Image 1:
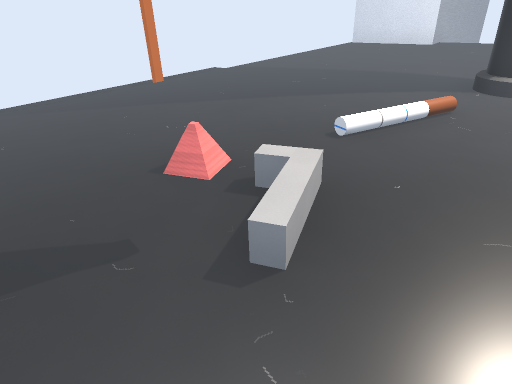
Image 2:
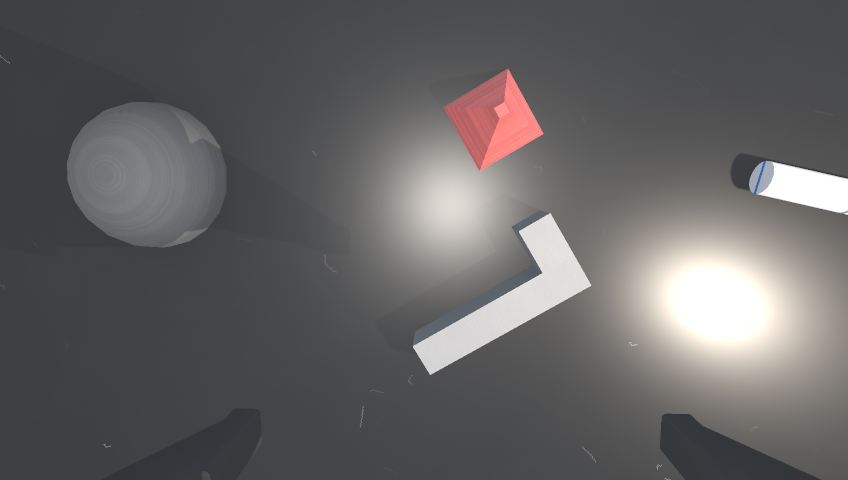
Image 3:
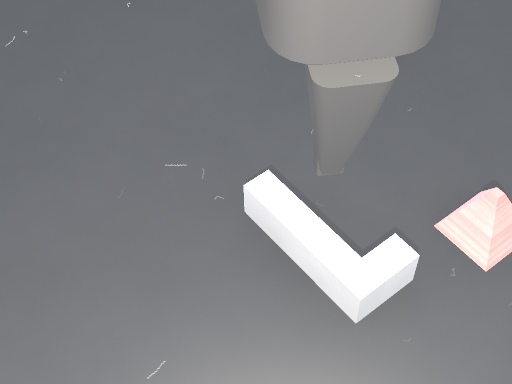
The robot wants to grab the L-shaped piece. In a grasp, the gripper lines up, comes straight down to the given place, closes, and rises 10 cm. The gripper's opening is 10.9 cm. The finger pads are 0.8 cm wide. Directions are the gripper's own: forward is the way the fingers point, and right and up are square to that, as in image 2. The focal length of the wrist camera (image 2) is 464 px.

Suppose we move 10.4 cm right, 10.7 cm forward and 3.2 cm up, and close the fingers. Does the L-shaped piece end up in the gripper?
No
